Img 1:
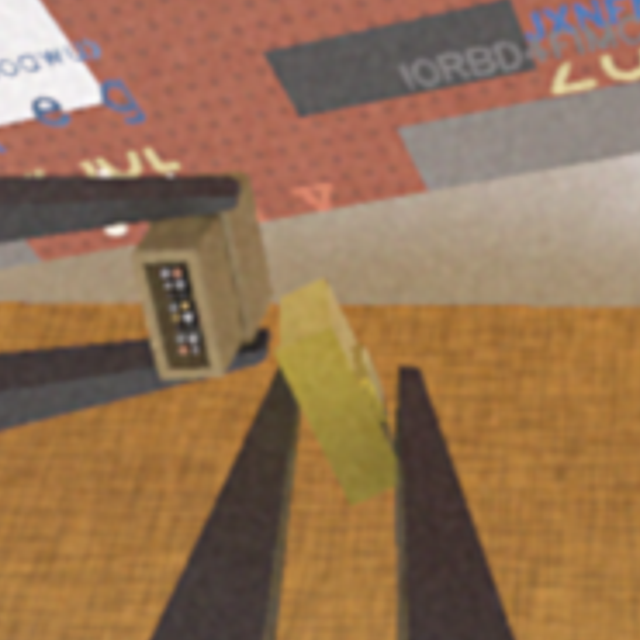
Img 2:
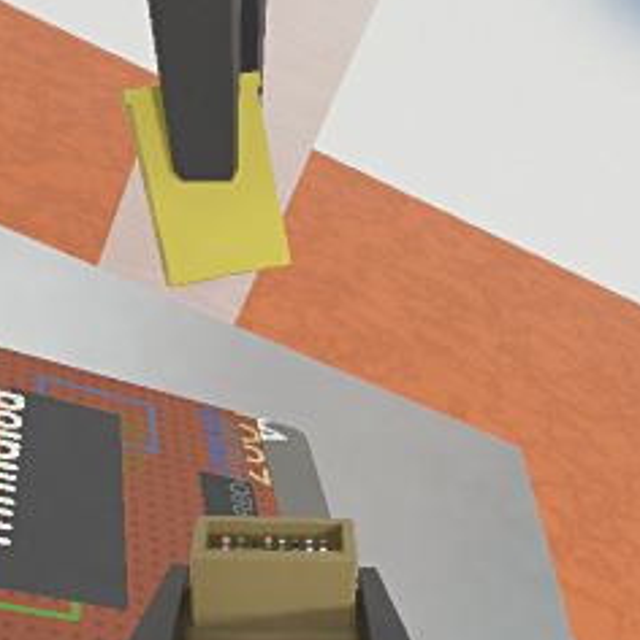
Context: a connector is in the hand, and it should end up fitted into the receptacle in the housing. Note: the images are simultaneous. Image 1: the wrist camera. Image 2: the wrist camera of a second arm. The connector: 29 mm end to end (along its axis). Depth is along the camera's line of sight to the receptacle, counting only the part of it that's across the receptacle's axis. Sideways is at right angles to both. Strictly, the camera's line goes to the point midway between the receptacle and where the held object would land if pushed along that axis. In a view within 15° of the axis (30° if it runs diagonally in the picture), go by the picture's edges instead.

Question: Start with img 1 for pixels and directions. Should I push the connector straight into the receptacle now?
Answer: Not yet. Swing the connector's rear end 5° to the left and 19° further from the camera, pivoting on its leading end. Twist it 17° clockwise, as seen from its rear end. Shift the connector 22 mm to the left and 25 mm further from the camera. Then guide it straight in.
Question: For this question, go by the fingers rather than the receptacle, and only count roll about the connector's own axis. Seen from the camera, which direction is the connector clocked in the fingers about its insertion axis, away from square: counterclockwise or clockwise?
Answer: counterclockwise
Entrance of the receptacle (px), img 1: (177, 316)
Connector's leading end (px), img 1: (332, 348)
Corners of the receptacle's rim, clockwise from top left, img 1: (142, 262), (187, 260), (212, 368), (168, 370)
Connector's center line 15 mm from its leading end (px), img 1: (337, 381)
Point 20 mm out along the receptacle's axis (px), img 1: (137, 382)
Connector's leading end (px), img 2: (228, 275)
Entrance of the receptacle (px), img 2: (275, 536)
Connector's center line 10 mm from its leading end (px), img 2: (215, 211)
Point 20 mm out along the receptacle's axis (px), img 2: (278, 412)
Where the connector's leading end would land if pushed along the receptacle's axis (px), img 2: (228, 430)
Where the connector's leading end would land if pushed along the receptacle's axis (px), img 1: (367, 257)
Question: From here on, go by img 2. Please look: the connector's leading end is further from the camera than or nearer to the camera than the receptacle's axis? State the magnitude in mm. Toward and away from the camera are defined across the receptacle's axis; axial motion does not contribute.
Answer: Further, 32 mm
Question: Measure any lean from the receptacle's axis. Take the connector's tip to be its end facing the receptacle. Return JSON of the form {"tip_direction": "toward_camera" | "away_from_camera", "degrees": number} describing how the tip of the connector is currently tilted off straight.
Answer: {"tip_direction": "toward_camera", "degrees": 15}
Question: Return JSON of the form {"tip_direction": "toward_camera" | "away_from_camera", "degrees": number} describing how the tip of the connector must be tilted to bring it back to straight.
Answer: {"tip_direction": "away_from_camera", "degrees": 15}
